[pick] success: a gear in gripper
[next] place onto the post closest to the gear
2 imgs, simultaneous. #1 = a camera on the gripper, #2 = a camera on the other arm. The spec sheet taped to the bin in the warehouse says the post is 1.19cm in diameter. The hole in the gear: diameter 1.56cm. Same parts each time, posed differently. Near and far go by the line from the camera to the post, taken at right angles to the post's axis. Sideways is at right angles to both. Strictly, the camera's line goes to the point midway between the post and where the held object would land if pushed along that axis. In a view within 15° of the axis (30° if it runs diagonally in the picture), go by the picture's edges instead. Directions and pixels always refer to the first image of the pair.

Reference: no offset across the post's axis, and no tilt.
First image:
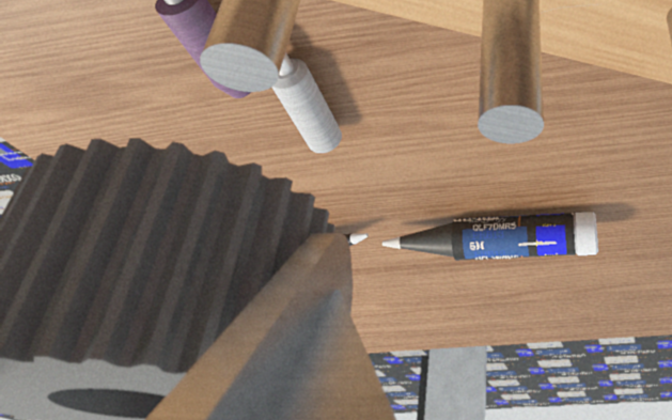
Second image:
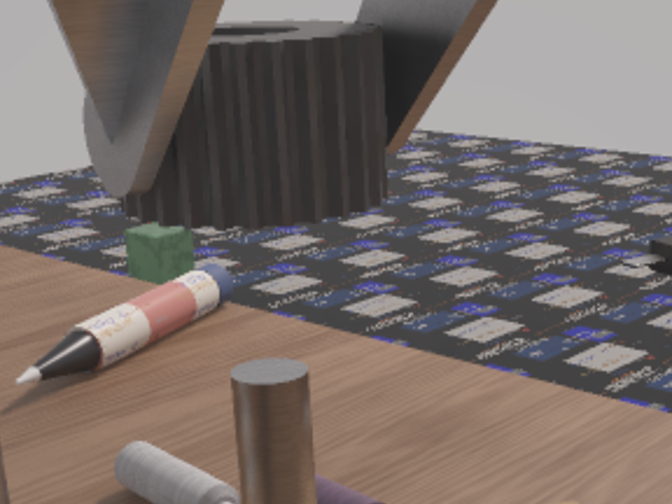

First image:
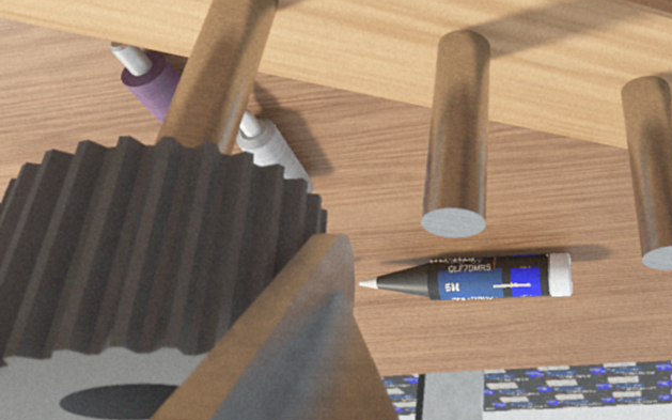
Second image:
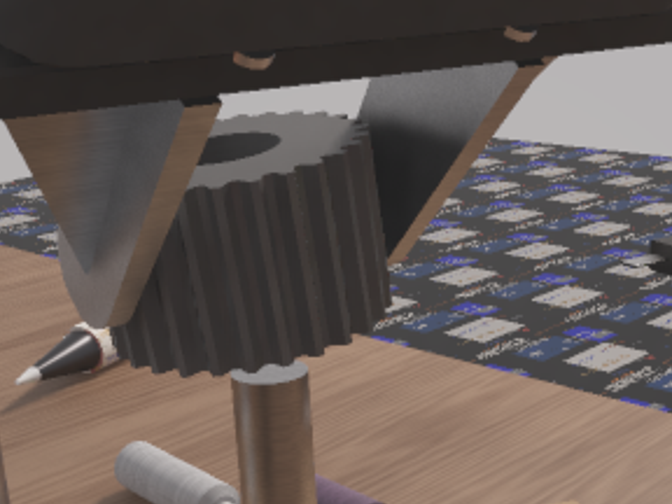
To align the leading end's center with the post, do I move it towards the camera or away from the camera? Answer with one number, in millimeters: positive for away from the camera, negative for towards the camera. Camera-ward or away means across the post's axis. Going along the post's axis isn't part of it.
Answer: 16
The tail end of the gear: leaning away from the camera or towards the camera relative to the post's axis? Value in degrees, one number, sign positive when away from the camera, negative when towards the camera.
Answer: -4

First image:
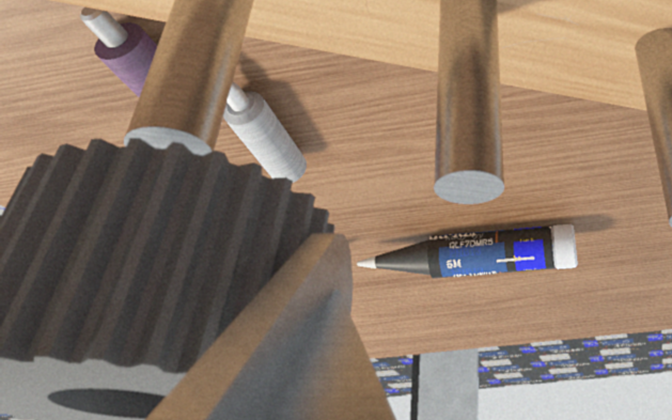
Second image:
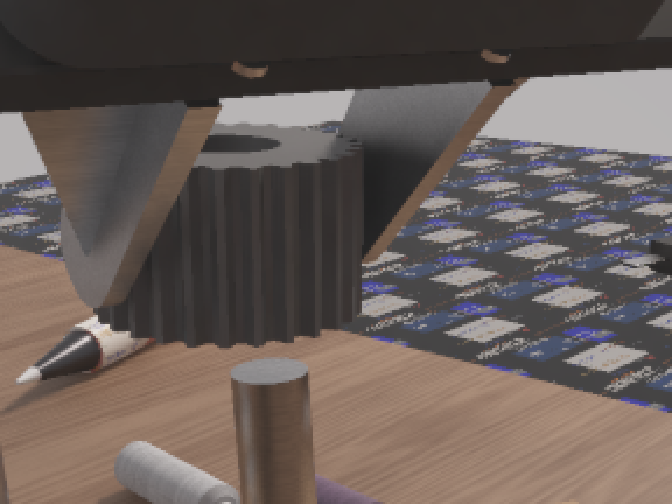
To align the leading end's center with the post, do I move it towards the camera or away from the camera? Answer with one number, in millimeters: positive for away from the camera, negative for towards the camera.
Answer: 4
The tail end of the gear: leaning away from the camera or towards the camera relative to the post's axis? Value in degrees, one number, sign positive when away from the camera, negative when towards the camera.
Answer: 0

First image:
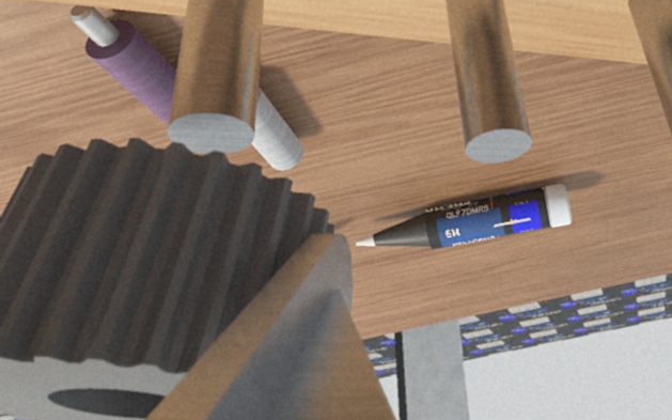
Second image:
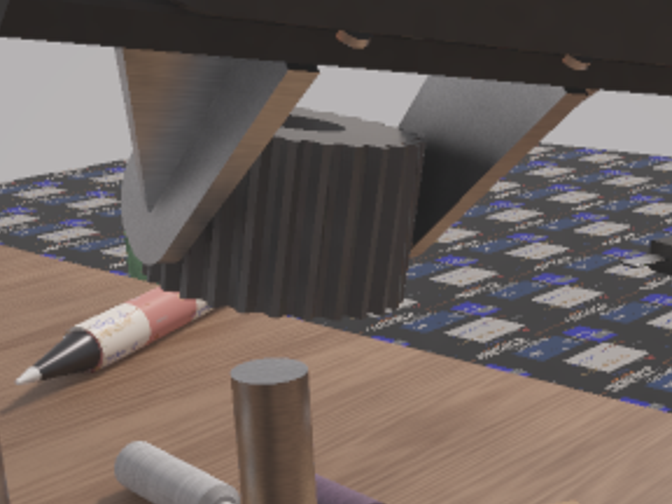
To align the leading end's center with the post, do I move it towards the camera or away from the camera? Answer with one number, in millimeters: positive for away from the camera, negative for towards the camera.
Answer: 2
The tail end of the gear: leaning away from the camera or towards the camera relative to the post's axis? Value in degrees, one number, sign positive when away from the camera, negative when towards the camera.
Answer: 0
